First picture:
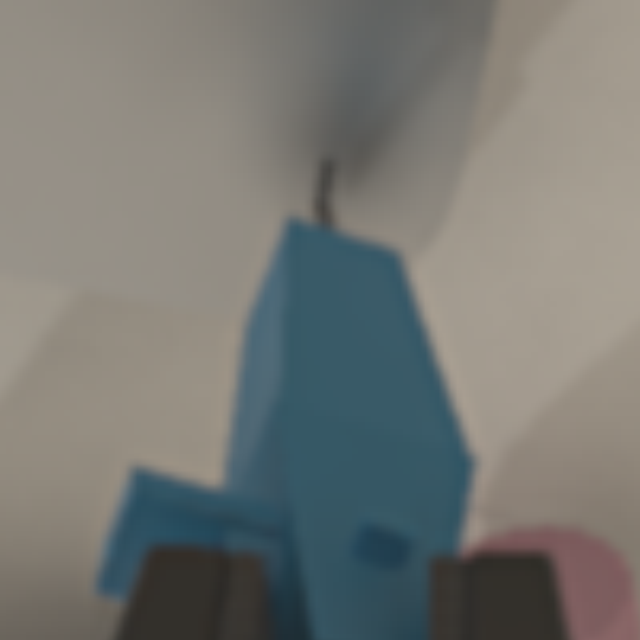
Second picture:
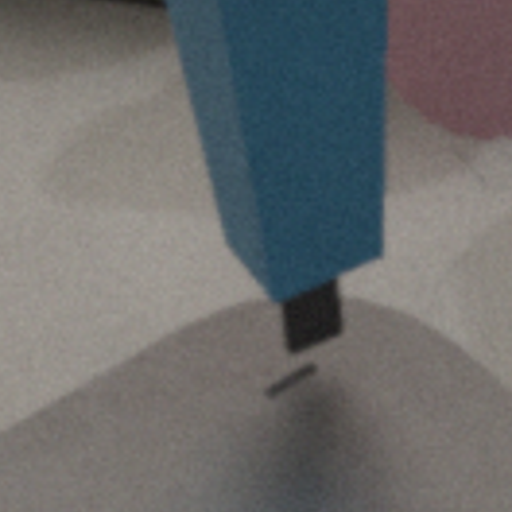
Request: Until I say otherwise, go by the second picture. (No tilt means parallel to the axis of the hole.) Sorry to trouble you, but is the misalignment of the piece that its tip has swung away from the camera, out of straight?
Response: No

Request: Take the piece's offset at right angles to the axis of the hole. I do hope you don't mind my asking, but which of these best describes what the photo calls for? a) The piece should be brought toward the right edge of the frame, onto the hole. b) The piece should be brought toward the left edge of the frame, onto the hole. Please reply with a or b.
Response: b

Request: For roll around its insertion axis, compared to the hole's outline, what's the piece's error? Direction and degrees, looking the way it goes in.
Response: Clockwise 11°

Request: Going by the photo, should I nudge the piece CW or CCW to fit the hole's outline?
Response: Nudge it 11° CCW.

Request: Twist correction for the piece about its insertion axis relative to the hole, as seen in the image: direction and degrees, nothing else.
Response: counterclockwise 11°

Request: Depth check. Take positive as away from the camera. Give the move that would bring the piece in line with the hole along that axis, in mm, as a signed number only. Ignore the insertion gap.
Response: -2

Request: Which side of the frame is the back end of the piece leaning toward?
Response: Left

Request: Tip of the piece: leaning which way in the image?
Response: Right

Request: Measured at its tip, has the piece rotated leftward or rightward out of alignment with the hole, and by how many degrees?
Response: Rightward, 5°
